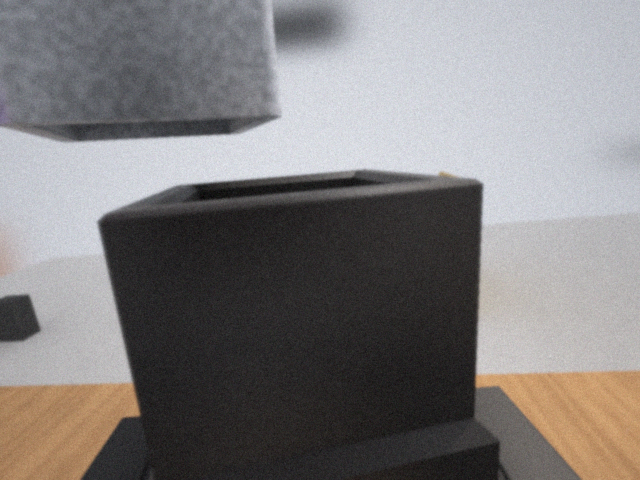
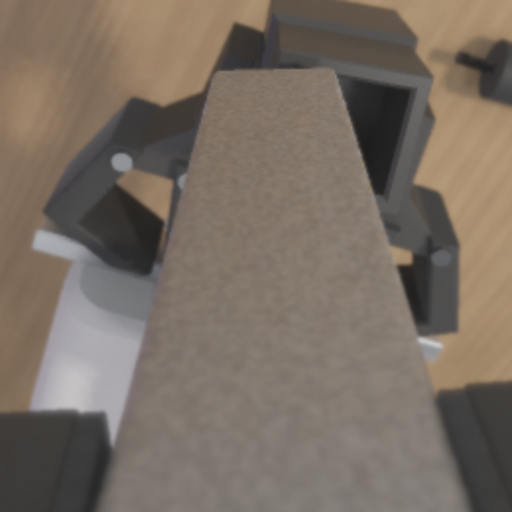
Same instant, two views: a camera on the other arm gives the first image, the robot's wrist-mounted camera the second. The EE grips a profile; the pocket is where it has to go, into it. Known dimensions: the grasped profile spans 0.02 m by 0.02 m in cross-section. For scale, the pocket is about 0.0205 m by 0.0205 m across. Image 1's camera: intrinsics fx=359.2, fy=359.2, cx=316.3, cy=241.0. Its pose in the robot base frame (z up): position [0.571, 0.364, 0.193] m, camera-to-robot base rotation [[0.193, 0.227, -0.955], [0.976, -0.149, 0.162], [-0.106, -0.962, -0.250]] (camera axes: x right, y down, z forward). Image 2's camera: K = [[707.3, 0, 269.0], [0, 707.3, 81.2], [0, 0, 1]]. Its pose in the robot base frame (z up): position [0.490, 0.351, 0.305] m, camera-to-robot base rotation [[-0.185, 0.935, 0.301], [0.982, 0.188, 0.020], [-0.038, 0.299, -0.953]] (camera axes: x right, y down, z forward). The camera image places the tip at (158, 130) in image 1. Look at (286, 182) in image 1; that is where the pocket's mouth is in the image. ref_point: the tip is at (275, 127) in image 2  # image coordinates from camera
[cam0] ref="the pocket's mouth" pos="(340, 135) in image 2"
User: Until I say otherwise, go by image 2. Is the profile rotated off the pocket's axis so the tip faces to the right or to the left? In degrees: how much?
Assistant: 0.1° left

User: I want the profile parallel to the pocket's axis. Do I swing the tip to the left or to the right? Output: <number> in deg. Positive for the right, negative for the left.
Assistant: 0.1

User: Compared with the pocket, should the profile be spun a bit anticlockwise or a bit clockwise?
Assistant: clockwise

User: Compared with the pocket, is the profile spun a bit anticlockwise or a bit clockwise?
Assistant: anticlockwise

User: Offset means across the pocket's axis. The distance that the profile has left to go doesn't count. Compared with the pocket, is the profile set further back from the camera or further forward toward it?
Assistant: Further forward

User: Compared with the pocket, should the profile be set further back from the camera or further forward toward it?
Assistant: Further back
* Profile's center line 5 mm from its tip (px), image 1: (149, 76)
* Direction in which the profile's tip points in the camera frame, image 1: [0.07, 0.97, 0.23]
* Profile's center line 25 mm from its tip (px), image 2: (276, 195)
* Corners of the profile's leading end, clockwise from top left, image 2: (211, 70), (336, 67), (336, 181), (217, 184)
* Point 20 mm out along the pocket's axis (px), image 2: (353, 186)
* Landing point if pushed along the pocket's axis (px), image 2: (275, 115)
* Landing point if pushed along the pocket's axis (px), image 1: (169, 191)
